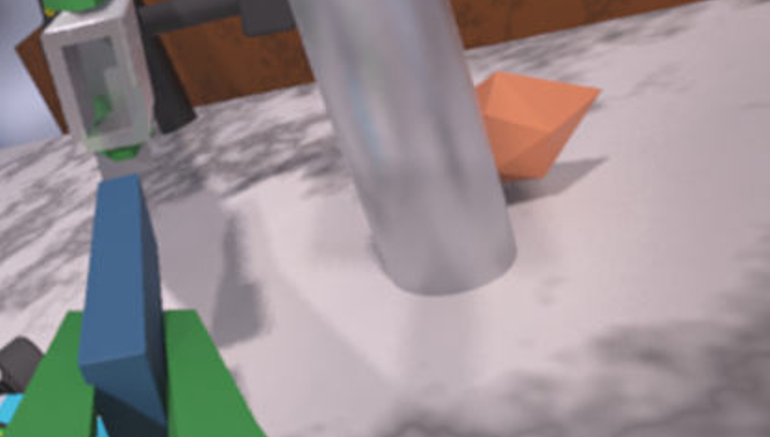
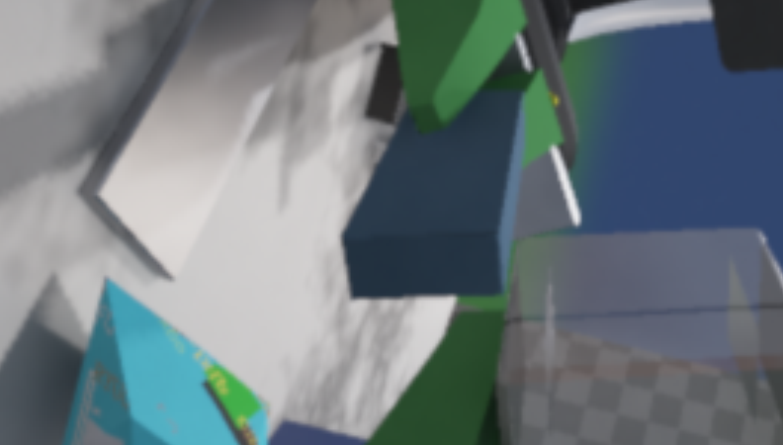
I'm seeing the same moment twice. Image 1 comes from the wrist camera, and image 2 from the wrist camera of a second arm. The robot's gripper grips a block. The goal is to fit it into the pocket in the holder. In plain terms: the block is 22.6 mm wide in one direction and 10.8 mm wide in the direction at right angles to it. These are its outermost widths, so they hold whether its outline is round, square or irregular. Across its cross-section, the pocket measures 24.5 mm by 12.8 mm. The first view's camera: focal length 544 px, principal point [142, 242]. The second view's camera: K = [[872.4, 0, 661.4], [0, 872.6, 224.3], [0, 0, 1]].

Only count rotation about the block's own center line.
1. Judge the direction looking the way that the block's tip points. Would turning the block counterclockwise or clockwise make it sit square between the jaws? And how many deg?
14.1° clockwise
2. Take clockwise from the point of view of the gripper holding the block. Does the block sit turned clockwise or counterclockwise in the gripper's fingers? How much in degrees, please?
14.1° counterclockwise
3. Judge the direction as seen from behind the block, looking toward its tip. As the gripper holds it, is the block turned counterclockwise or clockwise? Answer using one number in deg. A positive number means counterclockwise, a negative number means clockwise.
14.1
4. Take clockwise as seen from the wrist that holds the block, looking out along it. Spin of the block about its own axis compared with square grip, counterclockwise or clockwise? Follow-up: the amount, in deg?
14.1° counterclockwise
